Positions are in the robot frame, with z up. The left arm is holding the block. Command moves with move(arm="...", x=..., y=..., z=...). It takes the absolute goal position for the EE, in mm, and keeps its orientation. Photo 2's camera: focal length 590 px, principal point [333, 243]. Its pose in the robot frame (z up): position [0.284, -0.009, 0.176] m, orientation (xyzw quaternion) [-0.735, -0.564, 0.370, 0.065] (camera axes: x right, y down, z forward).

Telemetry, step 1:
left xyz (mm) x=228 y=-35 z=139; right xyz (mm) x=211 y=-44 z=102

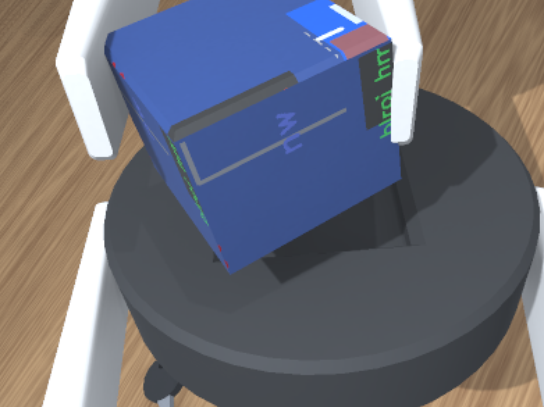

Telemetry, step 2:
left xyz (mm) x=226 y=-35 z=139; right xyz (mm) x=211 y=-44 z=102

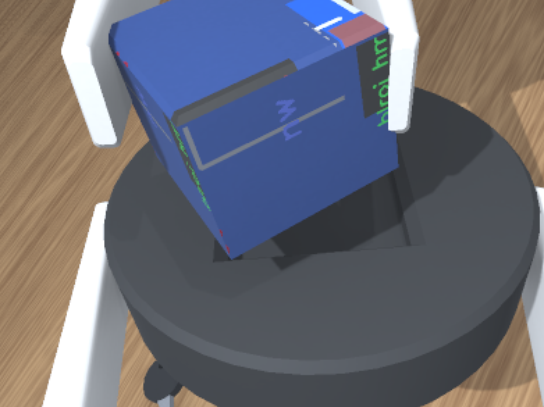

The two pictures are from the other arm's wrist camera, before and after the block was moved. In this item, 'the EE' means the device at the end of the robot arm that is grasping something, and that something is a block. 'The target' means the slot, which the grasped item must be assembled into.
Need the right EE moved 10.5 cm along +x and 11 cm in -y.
move(arm="right", x=316, y=-154, z=102)
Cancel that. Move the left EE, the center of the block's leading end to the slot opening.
move(arm="left", x=220, y=-35, z=127)
